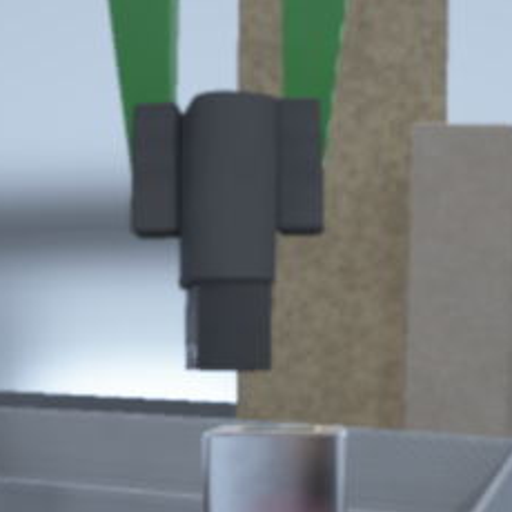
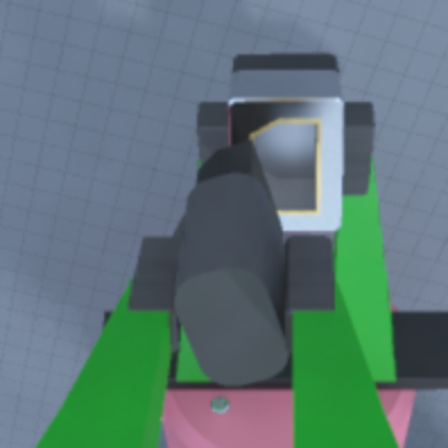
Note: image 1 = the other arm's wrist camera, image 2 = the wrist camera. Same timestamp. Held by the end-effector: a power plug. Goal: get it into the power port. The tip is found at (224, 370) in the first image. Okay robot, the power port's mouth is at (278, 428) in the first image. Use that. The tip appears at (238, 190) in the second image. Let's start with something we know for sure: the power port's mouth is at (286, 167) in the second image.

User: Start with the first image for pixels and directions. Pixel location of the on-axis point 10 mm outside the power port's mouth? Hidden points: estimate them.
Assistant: (278, 363)
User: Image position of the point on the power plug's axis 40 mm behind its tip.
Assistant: (229, 118)
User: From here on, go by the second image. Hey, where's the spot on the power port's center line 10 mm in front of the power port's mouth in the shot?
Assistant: (286, 193)
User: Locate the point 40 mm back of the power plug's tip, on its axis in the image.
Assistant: (232, 322)
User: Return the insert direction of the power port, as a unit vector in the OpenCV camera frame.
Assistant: [0.03, -0.52, 0.86]
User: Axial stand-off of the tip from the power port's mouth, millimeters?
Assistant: 9.0 mm
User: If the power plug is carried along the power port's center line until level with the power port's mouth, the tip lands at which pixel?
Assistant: (240, 167)
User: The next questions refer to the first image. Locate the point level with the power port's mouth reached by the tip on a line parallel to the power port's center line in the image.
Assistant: (225, 428)
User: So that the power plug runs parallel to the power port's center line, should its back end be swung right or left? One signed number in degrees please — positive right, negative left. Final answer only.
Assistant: -1
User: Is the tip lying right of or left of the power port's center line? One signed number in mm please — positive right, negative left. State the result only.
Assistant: -8.3
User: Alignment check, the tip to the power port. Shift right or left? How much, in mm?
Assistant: Right, 8.3 mm
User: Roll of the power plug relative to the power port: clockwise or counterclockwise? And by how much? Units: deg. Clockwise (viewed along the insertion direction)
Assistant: Counterclockwise, 17°
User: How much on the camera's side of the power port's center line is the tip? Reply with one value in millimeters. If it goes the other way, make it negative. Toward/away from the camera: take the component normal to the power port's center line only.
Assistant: -0.7
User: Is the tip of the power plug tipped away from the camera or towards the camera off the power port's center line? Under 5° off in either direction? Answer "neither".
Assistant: neither
